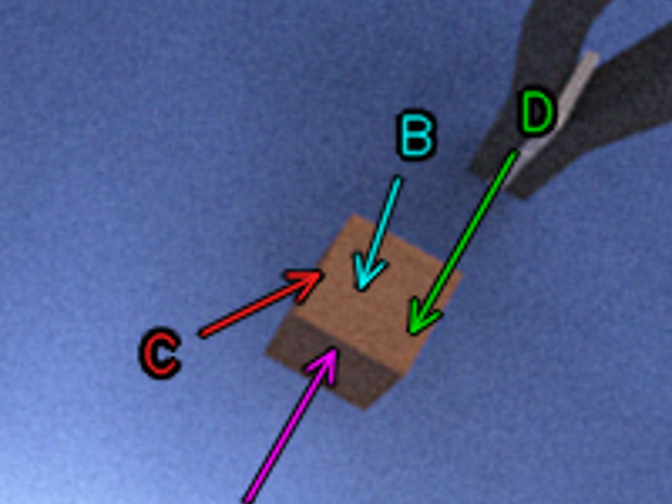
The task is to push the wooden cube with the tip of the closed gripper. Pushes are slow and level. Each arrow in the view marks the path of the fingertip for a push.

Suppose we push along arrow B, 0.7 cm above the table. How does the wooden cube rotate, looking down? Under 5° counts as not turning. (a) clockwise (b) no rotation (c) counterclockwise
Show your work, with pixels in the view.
The push goes from (398, 179) to (361, 285).
In the view, it goes mostly down.
The center of mass is at (359, 315). Projected to the push's height, it's at (349, 326).
The push's line passes through the center of mass.
Pushing down, through the center of mass, slides it with almost no turn.
Answer: b
